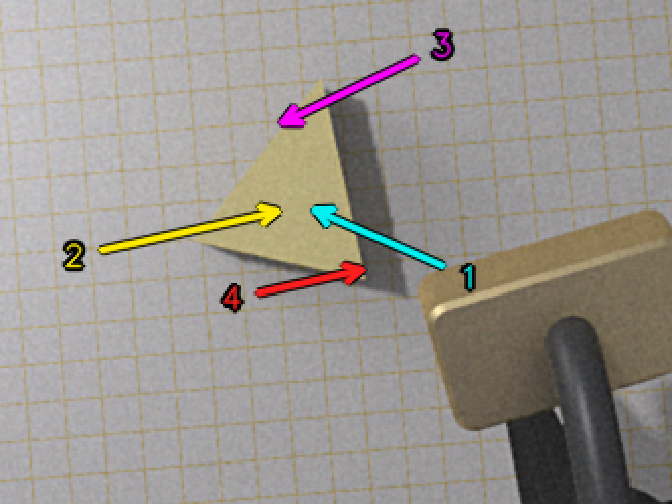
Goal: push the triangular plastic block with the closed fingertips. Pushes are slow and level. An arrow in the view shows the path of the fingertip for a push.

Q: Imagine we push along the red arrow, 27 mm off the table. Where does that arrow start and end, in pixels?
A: From (259, 292) to (361, 270)

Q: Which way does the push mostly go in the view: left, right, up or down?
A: right

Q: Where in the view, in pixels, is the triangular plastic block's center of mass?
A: (295, 201)

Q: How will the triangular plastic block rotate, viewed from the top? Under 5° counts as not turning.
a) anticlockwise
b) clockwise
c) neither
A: a
